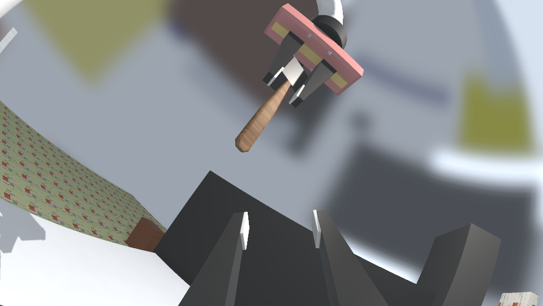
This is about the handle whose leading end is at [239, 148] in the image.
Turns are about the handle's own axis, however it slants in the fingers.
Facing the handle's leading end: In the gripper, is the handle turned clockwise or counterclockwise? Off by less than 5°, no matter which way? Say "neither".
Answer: clockwise
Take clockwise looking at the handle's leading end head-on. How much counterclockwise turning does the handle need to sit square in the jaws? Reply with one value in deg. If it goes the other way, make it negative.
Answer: 18.5
